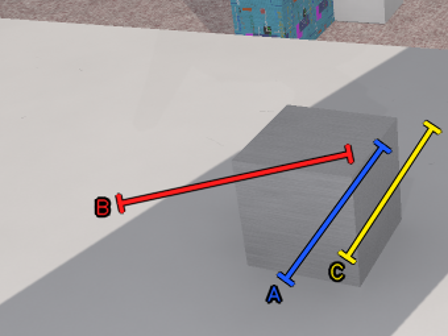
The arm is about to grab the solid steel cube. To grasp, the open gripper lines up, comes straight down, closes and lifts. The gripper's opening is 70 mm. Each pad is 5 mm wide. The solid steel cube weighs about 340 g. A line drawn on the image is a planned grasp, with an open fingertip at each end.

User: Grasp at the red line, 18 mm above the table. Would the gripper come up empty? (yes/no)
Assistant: yes
